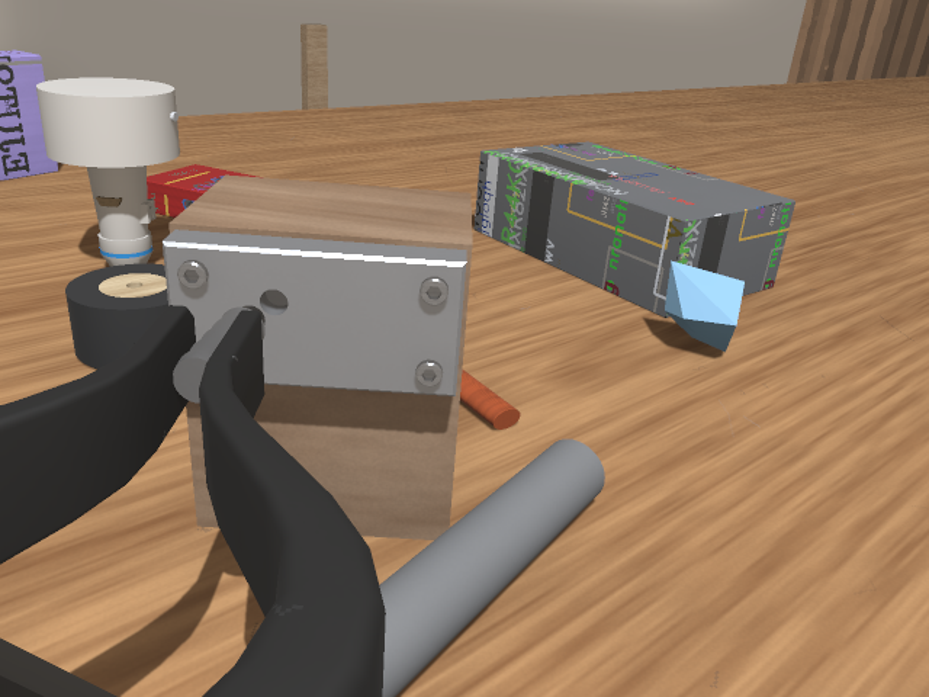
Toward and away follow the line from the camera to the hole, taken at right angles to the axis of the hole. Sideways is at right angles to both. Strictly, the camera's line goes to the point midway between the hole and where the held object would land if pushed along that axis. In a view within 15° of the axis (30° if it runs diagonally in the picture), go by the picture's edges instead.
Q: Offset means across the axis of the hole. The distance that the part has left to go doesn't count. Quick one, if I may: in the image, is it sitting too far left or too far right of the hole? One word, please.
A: left

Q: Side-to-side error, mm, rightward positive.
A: -1.9 mm

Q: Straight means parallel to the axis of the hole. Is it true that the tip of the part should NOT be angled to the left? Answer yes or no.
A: no

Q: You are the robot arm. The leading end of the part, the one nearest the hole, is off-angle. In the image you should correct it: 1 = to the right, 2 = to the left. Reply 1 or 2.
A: 2

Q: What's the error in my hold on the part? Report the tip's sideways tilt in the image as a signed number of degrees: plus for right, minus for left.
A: 4°

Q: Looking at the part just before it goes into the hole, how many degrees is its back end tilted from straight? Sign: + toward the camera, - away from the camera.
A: +2°

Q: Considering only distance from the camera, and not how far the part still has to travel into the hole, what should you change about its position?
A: Move it farther from the camera

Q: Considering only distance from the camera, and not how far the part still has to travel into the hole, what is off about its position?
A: It is too close to the camera

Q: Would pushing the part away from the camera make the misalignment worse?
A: No
